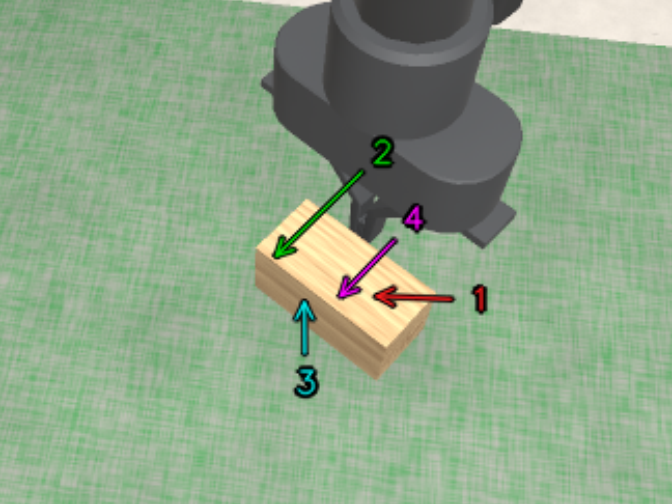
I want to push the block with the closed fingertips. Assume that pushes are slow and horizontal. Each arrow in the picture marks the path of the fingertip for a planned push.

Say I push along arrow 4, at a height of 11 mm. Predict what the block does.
It slides along with almost no turn.
